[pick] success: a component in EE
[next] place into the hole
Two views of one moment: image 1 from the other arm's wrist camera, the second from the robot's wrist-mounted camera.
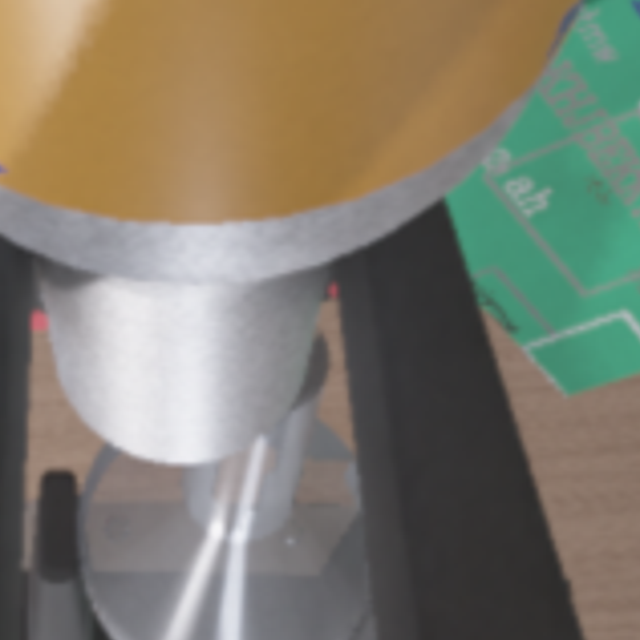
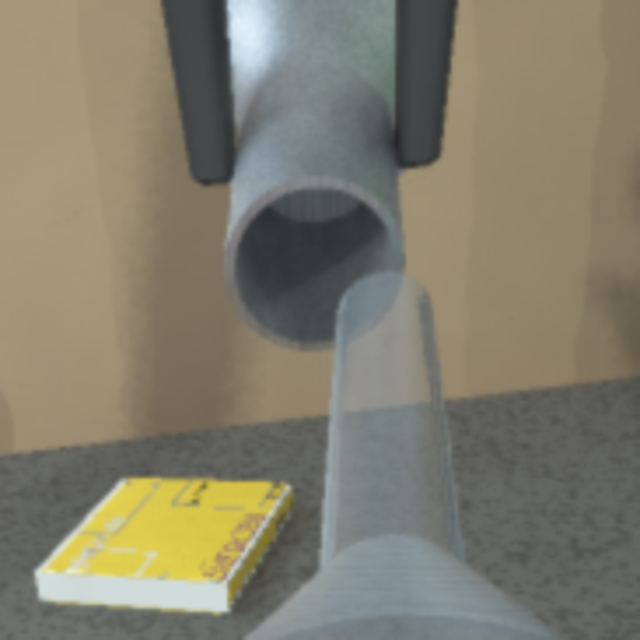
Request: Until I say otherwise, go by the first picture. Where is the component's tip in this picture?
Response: [268, 356]

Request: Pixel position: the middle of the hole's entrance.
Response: [179, 341]

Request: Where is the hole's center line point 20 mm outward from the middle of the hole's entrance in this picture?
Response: [178, 413]

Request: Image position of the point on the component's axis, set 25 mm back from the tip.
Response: [251, 429]

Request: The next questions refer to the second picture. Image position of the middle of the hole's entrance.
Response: [313, 268]

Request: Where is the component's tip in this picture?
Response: [384, 316]

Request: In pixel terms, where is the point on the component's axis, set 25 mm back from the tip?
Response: [388, 440]

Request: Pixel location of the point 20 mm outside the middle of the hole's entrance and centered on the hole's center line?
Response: [312, 352]

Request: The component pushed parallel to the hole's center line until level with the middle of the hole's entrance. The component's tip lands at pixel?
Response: [382, 279]

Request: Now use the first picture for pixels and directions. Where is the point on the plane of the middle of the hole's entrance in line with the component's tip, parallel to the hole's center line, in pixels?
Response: [274, 319]

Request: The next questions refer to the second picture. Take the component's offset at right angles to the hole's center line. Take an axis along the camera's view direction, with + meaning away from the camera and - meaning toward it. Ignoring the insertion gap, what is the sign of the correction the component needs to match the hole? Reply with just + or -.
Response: -

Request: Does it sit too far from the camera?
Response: Yes.

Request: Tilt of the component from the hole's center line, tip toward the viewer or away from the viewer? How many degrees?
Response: 2 degrees toward
